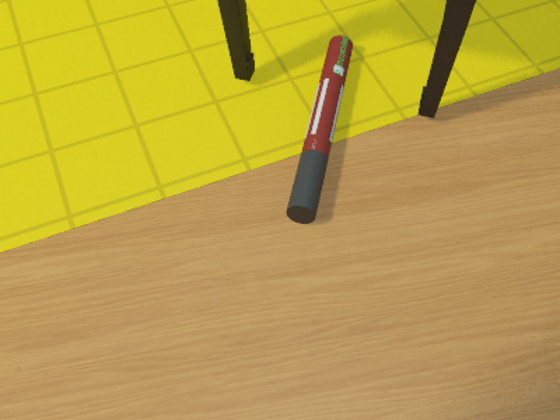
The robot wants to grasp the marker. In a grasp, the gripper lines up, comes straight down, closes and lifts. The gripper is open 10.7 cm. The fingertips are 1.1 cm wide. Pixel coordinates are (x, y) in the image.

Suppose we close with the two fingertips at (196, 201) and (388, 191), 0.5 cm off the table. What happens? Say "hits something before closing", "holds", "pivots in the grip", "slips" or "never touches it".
holds
